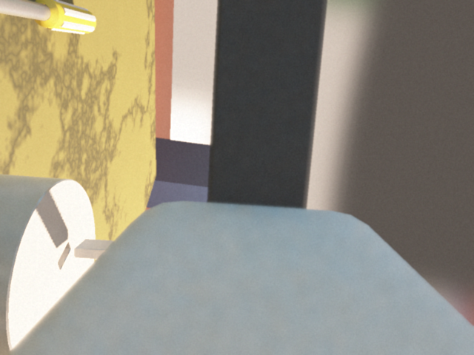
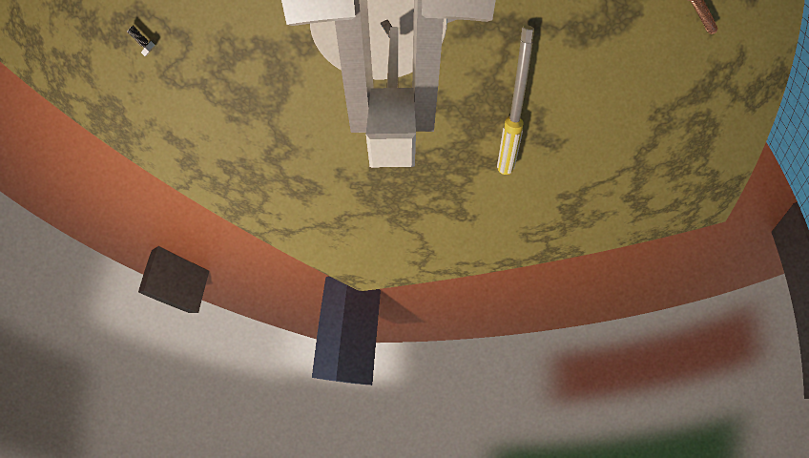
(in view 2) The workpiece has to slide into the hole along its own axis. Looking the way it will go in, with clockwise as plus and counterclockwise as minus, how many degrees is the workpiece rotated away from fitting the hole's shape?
+27°

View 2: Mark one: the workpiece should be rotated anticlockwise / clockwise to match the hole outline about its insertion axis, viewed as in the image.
anticlockwise

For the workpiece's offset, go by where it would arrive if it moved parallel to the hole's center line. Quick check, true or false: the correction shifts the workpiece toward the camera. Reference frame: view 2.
True

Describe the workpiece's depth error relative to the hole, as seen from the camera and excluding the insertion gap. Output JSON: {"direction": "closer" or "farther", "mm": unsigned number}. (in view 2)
{"direction": "farther", "mm": 1.2}

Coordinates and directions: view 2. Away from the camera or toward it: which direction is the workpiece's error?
Away from the camera.

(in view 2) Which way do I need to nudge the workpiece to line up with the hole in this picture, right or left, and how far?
Left, 2.5 mm
